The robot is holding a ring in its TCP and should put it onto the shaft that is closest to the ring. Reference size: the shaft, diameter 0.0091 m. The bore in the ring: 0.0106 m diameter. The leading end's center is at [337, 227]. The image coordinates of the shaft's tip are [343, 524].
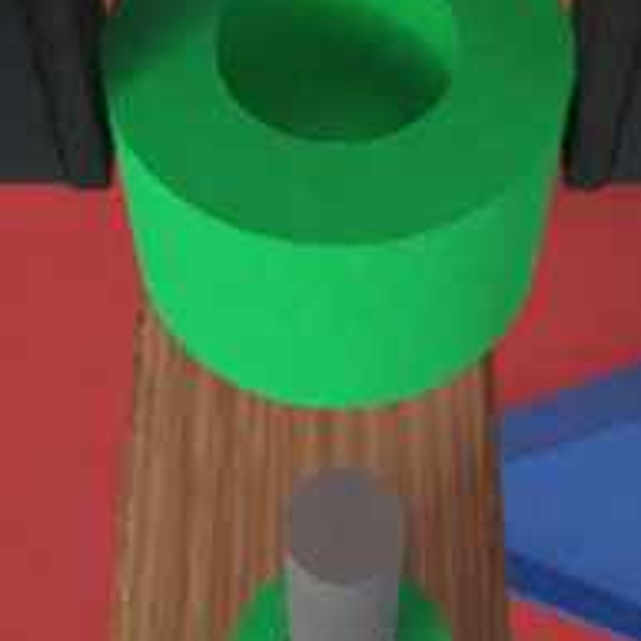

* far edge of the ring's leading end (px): [339, 68]
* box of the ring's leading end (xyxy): [138, 69, 537, 409]
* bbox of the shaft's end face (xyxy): [282, 466, 404, 583]
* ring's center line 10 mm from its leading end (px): [337, 114]
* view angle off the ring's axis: 31.4 degrees
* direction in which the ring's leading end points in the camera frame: [0.00, 0.55, 0.83]
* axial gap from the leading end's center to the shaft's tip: 41.7 mm
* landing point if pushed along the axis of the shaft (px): [336, 525]
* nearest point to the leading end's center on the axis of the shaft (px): [347, 225]
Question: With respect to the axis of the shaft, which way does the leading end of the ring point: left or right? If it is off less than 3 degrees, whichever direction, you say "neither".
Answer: neither
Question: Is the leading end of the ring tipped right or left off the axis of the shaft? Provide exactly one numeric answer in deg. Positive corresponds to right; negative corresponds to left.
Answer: 0.1
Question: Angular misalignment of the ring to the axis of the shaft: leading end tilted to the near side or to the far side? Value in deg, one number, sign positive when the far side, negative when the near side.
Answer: 0.1
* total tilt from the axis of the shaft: 0.2 degrees
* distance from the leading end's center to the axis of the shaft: 0.5 mm
